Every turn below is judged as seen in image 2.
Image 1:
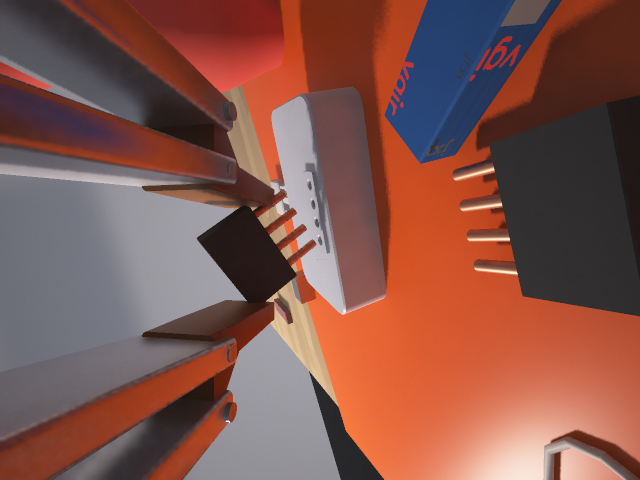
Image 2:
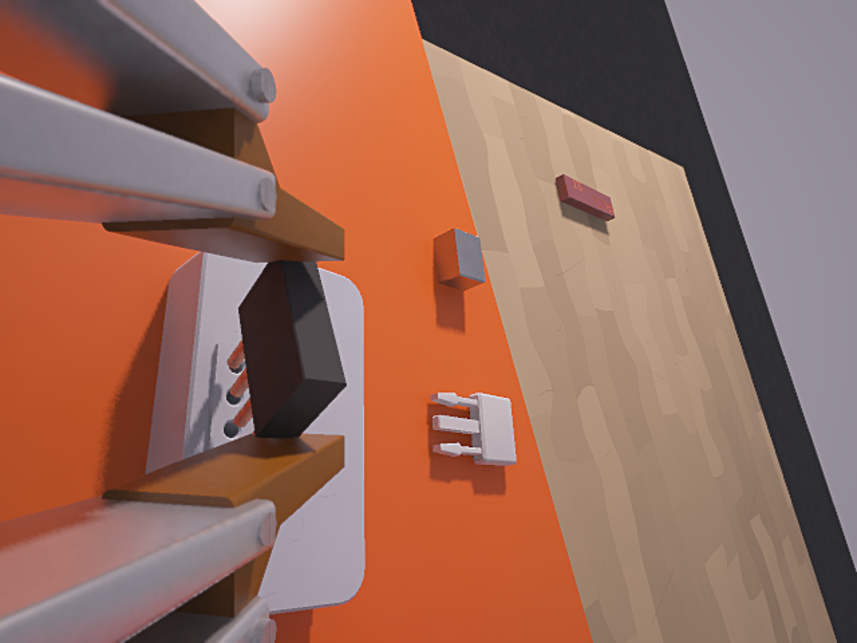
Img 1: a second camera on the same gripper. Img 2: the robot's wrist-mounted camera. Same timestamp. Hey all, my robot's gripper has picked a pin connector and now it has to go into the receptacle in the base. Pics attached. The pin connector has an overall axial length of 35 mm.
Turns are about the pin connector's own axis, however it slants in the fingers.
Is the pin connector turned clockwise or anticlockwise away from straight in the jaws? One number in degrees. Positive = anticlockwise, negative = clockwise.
-12
